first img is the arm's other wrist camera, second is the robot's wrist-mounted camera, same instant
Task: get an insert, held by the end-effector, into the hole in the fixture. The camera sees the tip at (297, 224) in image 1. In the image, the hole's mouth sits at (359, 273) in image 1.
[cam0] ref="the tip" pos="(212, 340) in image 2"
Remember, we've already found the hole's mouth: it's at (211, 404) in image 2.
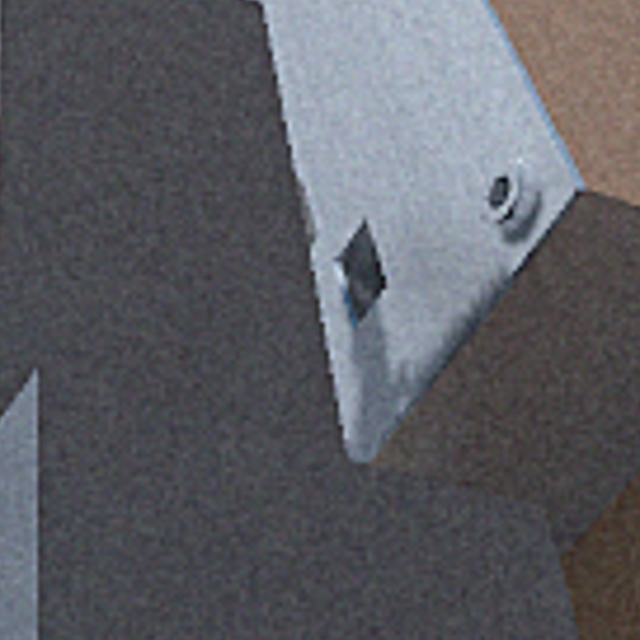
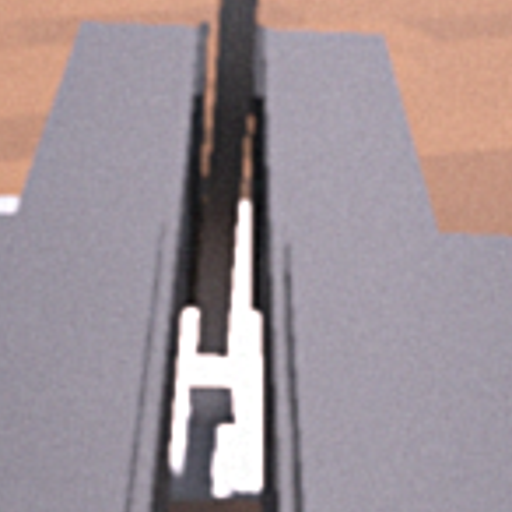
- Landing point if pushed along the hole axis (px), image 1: (350, 241)
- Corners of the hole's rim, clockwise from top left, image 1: (364, 224), (384, 285), (354, 324), (336, 263)
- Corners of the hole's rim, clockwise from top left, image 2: (189, 385), (231, 386), (234, 425), (191, 424)
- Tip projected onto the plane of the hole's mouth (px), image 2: (210, 384)
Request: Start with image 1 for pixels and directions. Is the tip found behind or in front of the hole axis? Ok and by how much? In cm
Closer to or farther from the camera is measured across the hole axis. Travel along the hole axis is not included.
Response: Behind, 0.34 cm
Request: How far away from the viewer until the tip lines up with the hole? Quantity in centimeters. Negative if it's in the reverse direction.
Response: -0.34
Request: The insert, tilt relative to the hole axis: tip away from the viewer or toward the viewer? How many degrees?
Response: Away, 3°
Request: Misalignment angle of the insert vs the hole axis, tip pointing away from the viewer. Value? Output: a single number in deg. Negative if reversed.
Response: +3
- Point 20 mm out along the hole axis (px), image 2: (218, 229)
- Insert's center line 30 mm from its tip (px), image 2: (232, 81)
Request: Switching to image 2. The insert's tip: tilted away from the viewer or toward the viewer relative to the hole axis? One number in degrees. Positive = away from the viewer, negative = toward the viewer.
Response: +3
